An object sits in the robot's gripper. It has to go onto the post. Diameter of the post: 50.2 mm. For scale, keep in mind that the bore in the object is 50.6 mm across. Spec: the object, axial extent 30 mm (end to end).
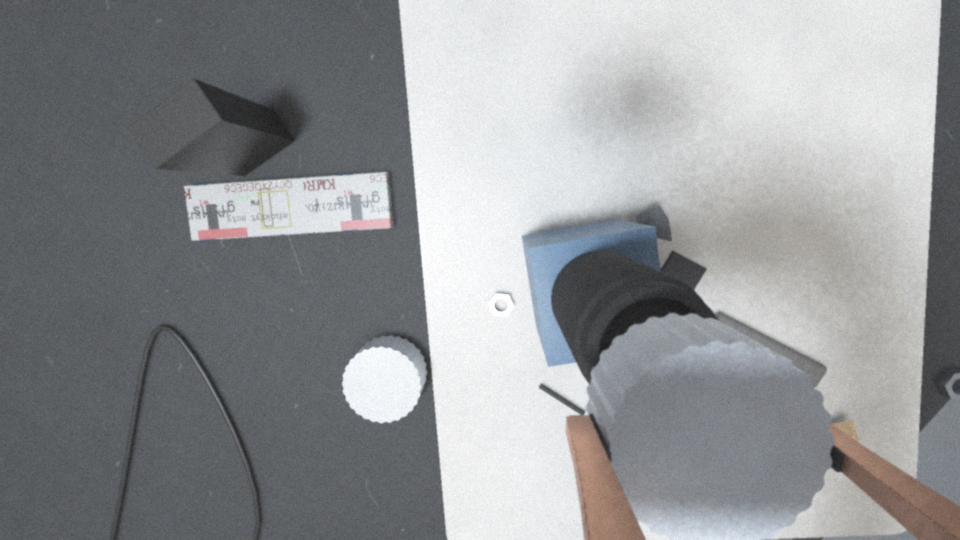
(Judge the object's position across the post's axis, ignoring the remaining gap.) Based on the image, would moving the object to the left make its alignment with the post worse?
Yes
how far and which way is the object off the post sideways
1.6 mm left
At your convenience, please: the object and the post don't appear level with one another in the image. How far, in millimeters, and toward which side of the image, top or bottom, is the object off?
Toward the bottom, 6.9 mm
